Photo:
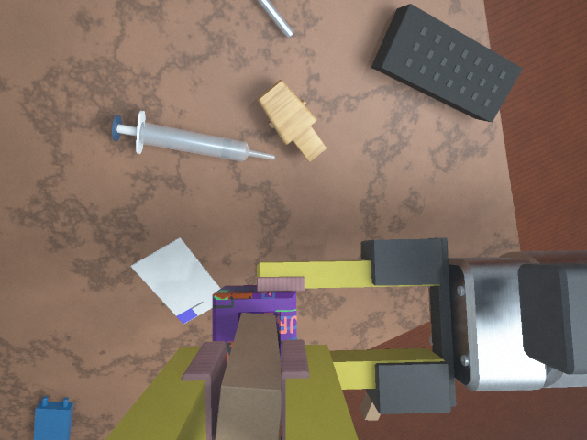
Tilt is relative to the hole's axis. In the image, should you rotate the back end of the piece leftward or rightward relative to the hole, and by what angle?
Leftward, 2.1°
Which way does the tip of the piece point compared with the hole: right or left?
Left
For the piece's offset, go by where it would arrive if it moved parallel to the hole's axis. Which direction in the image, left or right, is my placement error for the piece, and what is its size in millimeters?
Left, 1.1 mm
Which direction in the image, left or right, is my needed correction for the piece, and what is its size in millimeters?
Right, 1.1 mm
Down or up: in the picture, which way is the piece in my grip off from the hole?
up
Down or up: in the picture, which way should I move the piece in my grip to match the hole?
down
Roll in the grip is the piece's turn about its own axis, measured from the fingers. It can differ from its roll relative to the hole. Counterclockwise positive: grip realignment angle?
+6.7°
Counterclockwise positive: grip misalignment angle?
-6.7°
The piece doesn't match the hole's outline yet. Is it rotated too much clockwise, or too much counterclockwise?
It's rotated too much clockwise.
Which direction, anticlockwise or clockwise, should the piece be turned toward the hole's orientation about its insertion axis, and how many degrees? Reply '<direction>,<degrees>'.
anticlockwise,6.7
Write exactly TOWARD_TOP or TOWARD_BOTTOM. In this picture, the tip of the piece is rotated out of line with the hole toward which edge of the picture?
TOWARD_TOP
